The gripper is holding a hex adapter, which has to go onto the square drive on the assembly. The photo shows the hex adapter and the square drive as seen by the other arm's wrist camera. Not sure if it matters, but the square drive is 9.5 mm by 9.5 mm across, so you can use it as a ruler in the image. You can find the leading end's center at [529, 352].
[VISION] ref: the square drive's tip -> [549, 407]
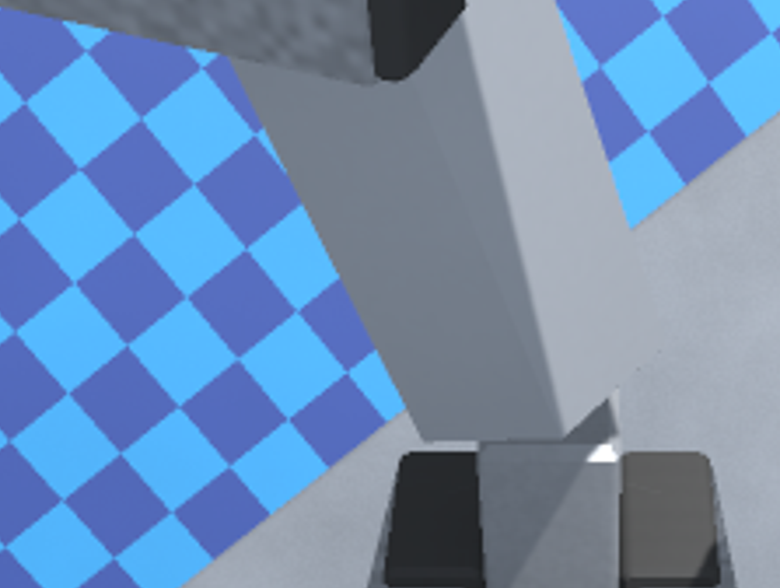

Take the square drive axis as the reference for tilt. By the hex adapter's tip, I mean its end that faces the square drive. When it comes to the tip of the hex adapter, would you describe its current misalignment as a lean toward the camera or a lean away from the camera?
Away

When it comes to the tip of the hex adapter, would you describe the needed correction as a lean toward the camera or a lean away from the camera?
Toward

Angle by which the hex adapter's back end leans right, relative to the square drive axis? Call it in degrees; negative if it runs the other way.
-17

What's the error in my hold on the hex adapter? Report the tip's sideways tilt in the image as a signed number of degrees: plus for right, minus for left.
17°

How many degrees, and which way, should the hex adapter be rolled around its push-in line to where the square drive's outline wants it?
16° counterclockwise.

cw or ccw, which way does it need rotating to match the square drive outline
ccw

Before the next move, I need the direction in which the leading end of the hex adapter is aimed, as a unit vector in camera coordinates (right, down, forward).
[0.28, 0.62, 0.73]

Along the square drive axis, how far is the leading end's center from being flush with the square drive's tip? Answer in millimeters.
5 mm

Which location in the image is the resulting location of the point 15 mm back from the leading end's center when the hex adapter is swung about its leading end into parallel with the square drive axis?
[522, 140]

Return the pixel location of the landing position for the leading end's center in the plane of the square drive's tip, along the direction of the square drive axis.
[531, 414]

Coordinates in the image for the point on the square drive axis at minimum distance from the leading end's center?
[548, 346]

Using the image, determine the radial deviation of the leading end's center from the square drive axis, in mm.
1 mm
